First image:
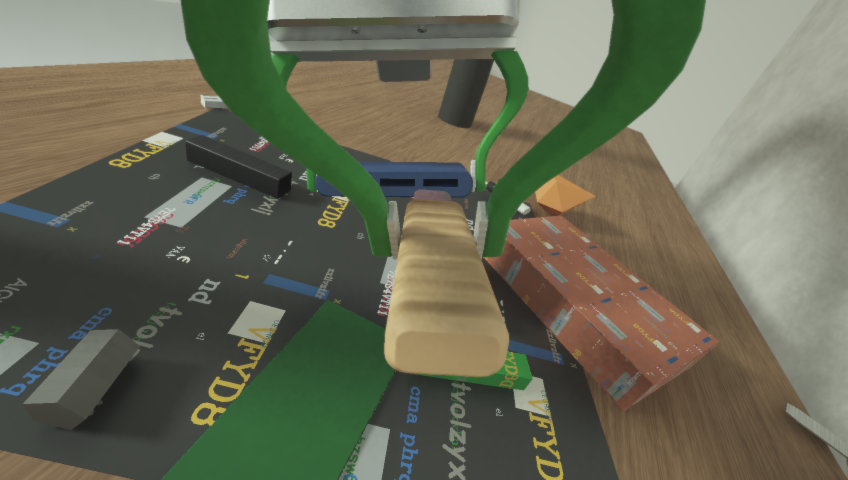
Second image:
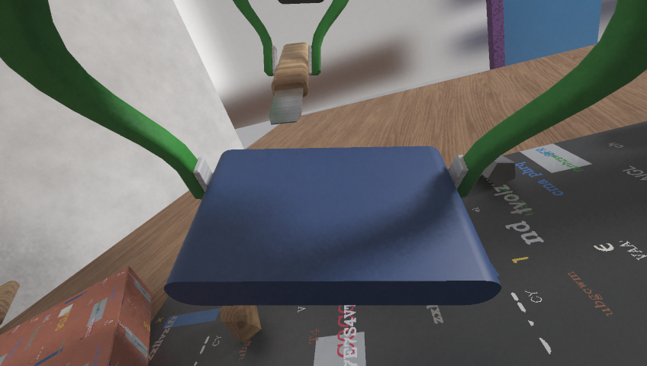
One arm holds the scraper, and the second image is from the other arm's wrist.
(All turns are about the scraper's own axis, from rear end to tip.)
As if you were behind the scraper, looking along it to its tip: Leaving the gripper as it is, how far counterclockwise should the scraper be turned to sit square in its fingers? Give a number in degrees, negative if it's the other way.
5

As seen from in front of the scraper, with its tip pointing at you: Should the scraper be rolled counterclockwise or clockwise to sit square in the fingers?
clockwise

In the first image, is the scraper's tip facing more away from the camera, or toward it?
away

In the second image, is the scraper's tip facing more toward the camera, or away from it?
toward
